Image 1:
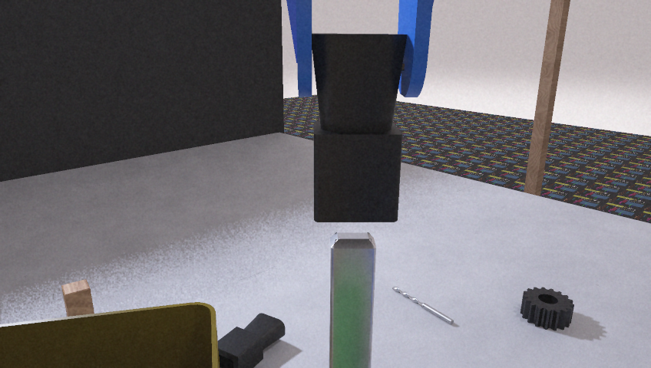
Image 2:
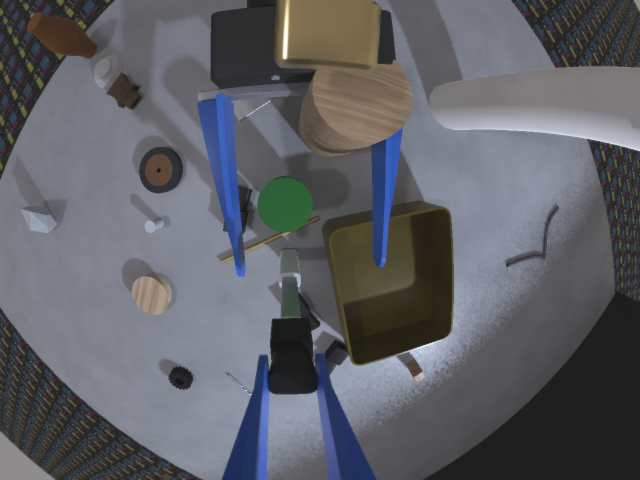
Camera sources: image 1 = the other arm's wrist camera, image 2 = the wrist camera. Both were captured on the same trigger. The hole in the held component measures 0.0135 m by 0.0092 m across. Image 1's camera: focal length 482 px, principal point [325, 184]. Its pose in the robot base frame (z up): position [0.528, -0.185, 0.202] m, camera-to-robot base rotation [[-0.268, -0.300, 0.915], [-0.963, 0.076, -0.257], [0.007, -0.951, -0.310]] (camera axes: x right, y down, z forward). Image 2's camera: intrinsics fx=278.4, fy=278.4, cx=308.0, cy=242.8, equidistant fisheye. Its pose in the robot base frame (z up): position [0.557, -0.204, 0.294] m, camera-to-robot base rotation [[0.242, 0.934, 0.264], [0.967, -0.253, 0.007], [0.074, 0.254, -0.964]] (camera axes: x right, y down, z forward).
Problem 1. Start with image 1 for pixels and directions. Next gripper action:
It's lined up and straight, so push it straight on.

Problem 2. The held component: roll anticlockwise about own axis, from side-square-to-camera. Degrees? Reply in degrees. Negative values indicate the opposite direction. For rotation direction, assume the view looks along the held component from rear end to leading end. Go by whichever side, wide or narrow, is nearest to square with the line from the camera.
5.2
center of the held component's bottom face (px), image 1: [353, 210]
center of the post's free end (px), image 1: [352, 235]
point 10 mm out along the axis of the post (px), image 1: [353, 202]
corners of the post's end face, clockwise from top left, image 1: [334, 231], [369, 231], [371, 239], [335, 240]
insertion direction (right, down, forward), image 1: [-0.01, 0.95, 0.31]
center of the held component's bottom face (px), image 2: [290, 330]
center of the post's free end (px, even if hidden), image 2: [290, 323]
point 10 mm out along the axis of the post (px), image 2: [291, 332]
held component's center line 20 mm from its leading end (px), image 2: [291, 350]
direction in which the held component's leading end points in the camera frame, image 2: [-0.07, -0.25, 0.96]
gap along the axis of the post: 8 mm
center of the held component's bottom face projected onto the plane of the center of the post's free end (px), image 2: [290, 323]
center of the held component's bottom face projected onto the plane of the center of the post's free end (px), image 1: [352, 235]
